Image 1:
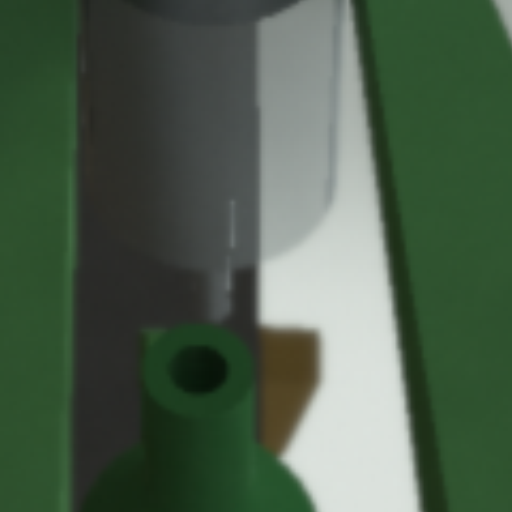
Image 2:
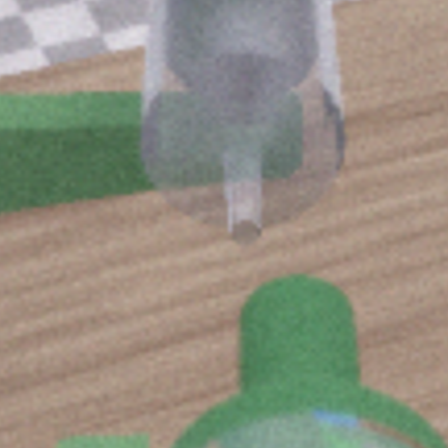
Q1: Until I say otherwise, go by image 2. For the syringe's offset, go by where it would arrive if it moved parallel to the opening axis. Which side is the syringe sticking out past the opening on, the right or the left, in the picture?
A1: left

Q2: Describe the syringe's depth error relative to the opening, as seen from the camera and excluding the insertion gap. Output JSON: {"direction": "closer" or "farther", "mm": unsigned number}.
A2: {"direction": "closer", "mm": 1}
